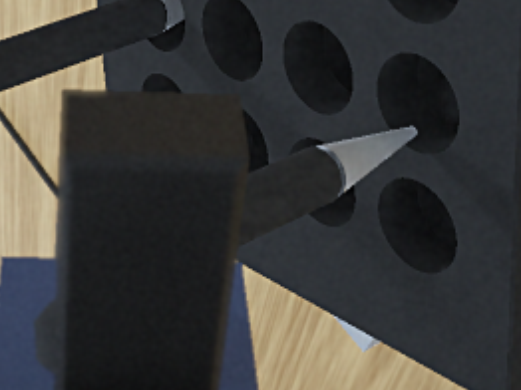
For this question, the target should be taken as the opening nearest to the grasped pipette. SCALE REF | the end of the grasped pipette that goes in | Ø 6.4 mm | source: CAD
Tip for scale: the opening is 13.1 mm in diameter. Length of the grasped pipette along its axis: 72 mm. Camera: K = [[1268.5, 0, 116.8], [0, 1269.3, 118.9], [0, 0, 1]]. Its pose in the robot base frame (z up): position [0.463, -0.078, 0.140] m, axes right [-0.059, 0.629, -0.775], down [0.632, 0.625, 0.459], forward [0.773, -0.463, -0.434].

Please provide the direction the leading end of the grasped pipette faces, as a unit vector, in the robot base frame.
[0.19, 0.05, -0.98]
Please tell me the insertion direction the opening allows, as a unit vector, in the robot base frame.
[0.14, 0.07, -0.99]
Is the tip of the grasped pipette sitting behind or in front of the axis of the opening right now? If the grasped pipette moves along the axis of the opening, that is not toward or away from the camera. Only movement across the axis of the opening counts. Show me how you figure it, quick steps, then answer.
Leading end at (413, 131), opening at (416, 103)
Gap along the axis ≈ 0.2 mm
Pushed straight in, it lands at (414, 130)
Its miss has a component of 14.3 px away from the viewer
Scale that way ≈ 5.63 px/mm
Offset = 14.3 / 5.63 = 2.5 mm
=> Behind
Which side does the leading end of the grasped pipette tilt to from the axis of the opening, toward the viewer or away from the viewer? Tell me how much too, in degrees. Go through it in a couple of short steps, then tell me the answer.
If it were straight, the grasped pipette would be seen about 48° from end-on
It's seen about 45° from end-on
Its rear end leans 48 - 45 = 3° toward the viewer, so its leading end points away from the viewer
=> Away, 3°
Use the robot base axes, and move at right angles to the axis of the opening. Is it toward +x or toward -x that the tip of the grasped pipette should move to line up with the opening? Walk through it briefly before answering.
Move toward the bottom of the picture ≈ -2.9 mm, along [0.47, 0.87, 0.13]
Move away from the viewer ≈ -2.5 mm, along [0.87, -0.48, 0.09]
x: -2.9 × 0.47 + -2.5 × 0.87 = -3.5 mm
=> -x
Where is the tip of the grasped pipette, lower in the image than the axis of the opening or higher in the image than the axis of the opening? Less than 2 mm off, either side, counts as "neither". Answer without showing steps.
Lower
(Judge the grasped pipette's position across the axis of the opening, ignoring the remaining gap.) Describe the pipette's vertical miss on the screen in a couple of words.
Too far down
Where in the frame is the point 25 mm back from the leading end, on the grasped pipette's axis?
(267, 198)
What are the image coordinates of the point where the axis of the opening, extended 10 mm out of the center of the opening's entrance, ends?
(359, 130)
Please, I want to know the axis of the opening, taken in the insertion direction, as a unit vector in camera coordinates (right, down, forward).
[0.80, -0.32, 0.51]
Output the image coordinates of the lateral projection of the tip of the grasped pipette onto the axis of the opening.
(415, 104)
